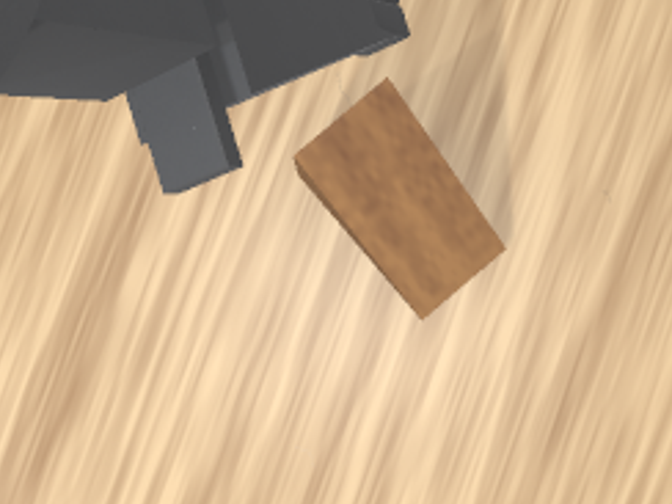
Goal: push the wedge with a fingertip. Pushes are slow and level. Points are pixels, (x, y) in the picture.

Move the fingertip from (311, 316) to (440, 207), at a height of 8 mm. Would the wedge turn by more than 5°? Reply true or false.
true
